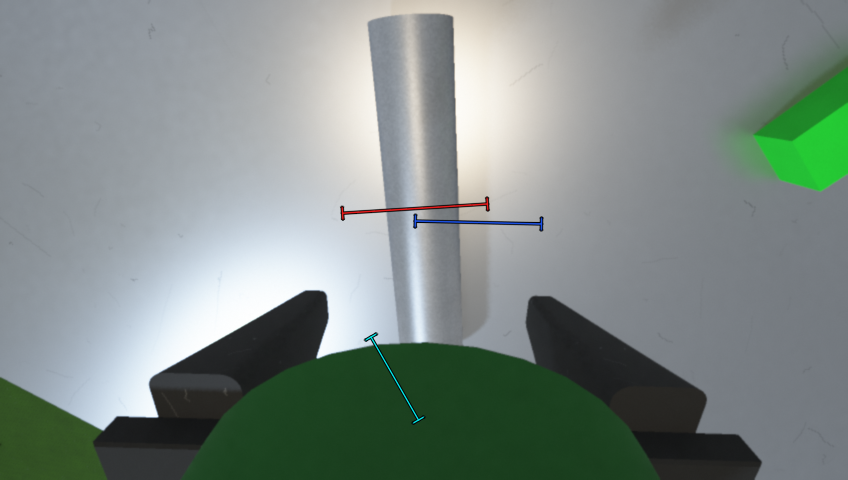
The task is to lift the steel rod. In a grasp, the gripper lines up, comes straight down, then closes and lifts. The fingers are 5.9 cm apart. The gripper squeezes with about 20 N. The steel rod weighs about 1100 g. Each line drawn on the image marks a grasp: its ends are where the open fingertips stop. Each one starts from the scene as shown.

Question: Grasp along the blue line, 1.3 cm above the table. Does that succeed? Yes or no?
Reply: No

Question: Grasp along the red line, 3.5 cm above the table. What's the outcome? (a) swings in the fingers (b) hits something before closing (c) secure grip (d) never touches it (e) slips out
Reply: d
